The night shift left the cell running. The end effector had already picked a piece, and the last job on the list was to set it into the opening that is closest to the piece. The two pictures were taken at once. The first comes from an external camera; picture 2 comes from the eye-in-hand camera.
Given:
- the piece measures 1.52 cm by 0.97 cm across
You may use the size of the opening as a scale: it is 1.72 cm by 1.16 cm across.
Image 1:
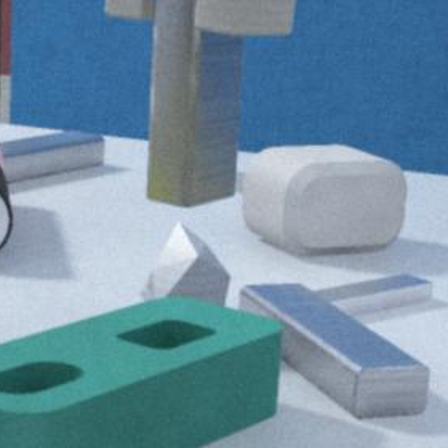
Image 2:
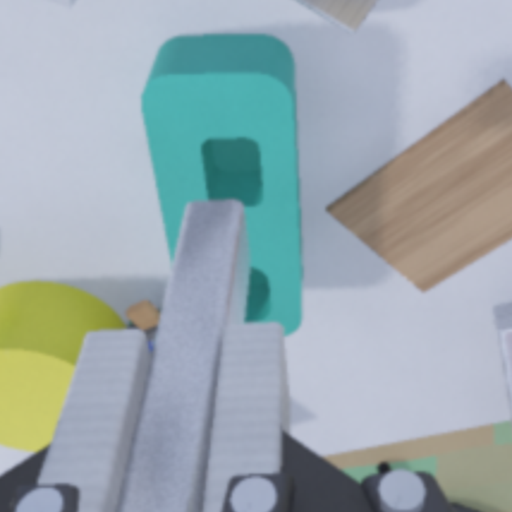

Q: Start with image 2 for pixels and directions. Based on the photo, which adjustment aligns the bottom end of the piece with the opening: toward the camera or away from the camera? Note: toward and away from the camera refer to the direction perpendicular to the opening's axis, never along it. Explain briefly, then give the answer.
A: Image 2: leading end at (219, 234), opening at (233, 173)
Image 1: leading end at (191, 198), opening at (167, 334)
Let g be the gap along the axis, d the offset away from image 2's camera, and s the offset to the right in image 2
s ≈ -0.8 mm
In image 2 it looks 10.6 mm out along the axis: 0.6 g + 0.8 d = 10.6
In image 1 it looks 23.6 mm out along the axis: 0.96 g - 0.19 d - 0.22 s = 23.6
Solving: g = 23.5 mm, d = -4.4 mm
=> Away
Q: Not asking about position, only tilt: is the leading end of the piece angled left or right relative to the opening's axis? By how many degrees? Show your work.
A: Leading end at (219, 234)
30 mm back along its center line: (195, 376)
If it were straight, that would be at (197, 376)
The difference has a component of 1.3 px left
At about 7.25 px/mm, that's 1.3 / 7.25 = 0.2 mm
Its tail end leans asin(0.2 / 30) = 0° that way
=> 0°
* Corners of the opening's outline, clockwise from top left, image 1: (110, 336), (170, 317), (222, 331), (163, 351)
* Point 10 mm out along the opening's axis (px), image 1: (170, 278)
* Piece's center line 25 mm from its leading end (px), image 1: (198, 51)
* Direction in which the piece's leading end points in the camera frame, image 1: [-0.05, 0.95, 0.31]
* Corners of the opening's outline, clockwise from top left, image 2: (199, 138), (259, 137), (264, 206), (208, 207)
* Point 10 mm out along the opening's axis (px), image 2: (228, 204)
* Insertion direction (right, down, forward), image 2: [-0.01, -0.62, 0.79]
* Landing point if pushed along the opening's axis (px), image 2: (231, 155)
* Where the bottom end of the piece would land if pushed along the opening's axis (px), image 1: (183, 329)
